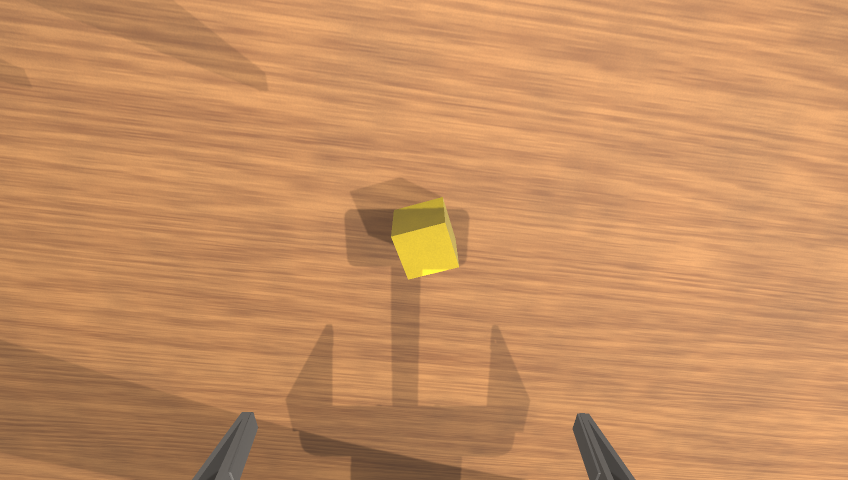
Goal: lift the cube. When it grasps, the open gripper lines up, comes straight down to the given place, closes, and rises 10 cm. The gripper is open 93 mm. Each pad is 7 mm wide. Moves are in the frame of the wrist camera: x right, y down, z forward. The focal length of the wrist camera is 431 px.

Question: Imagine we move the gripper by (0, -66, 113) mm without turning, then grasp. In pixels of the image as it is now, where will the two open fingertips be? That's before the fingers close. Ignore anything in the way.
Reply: (335, 215) and (503, 216)

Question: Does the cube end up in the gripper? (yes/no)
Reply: yes
